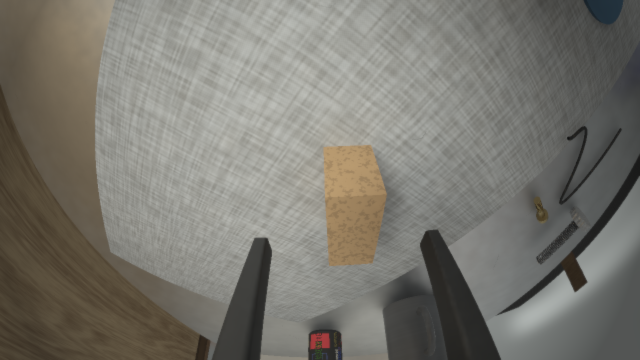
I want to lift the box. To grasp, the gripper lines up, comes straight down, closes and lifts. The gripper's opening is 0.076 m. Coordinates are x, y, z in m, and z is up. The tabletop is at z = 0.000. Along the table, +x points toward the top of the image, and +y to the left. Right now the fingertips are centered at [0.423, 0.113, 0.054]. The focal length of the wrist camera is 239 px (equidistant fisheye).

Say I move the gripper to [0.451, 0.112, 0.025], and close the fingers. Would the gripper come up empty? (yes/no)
yes

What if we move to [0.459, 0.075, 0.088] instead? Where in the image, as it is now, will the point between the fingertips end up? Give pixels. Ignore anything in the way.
[482, 254]
